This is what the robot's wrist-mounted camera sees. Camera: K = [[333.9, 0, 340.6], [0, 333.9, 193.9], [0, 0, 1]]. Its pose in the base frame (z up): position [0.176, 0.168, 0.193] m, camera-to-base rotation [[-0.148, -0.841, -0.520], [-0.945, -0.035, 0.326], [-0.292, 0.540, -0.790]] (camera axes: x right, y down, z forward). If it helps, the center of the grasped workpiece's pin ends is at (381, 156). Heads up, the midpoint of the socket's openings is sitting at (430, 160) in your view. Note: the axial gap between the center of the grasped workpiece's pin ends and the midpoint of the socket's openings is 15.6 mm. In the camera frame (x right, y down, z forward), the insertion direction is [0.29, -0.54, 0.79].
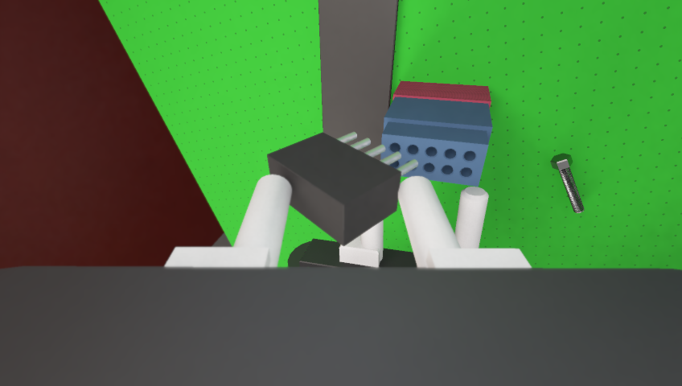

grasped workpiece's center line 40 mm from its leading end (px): (304, 196)
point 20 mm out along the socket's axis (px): (426, 183)
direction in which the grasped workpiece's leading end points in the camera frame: [0.73, -0.41, 0.55]
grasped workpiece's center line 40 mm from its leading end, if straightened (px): (357, 213)
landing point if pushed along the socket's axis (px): (388, 141)
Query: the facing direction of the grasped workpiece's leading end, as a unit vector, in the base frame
[-0.05, -0.50, -0.86]
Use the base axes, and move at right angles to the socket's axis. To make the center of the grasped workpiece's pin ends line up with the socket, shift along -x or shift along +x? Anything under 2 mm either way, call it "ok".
-x
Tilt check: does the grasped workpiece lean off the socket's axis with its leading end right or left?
right
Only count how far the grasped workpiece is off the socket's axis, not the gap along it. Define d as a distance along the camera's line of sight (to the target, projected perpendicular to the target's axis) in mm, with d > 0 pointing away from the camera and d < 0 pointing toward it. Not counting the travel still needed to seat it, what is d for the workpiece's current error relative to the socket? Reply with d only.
-3.8
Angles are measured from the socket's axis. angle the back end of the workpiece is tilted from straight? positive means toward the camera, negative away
-7°
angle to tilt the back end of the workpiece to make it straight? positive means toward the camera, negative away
+7°
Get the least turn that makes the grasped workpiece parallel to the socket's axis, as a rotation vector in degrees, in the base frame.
[30, -3, 0]
